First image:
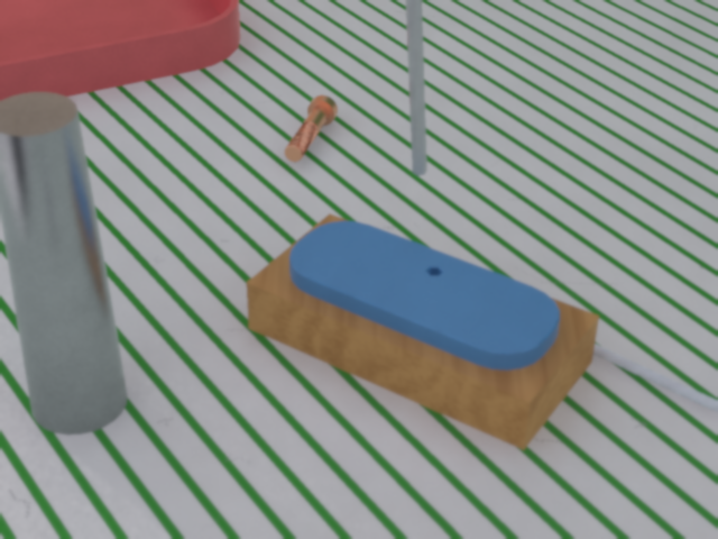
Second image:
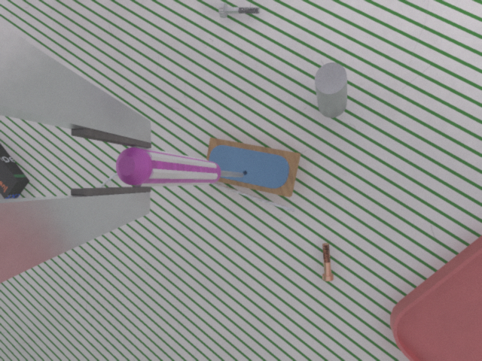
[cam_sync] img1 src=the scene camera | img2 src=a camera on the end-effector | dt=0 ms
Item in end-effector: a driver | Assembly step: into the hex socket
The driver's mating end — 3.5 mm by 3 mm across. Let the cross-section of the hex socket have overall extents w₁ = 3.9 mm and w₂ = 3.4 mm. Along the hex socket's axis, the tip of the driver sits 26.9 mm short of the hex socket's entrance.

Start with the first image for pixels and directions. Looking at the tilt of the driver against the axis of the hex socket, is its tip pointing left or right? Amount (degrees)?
right, 4 degrees
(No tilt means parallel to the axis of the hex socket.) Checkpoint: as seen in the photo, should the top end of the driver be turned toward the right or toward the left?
right
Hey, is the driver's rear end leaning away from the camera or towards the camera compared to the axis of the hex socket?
towards
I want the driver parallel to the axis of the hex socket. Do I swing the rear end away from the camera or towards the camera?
away
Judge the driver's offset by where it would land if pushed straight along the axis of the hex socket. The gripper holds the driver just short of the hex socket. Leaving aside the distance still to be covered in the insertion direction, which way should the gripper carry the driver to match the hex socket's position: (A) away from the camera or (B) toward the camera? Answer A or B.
B
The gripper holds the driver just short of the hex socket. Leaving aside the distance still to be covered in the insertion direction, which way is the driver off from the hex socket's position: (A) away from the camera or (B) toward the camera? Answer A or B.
A
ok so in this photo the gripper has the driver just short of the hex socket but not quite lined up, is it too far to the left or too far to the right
too far to the left
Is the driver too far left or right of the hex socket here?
left
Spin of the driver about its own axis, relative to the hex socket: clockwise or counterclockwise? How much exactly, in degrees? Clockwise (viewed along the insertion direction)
Unclear from this view: probably between 10 degrees clockwise and 22 degrees counterclockwise. I'd look again from closer, or from another side.
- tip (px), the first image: [419, 172]
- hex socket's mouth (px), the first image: [434, 270]
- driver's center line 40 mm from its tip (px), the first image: [414, 19]
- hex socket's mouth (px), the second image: [244, 172]
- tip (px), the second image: [241, 175]
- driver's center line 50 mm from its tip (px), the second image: [222, 173]
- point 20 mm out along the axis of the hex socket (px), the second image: [237, 173]
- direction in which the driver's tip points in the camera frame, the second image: [0.26, -0.02, 0.97]
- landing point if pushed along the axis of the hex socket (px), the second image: [251, 174]
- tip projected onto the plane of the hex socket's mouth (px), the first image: [415, 263]
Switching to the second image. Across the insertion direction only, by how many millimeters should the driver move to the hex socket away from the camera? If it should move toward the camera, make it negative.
+5 mm
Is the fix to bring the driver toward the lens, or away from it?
Away from the lens, 5 mm.
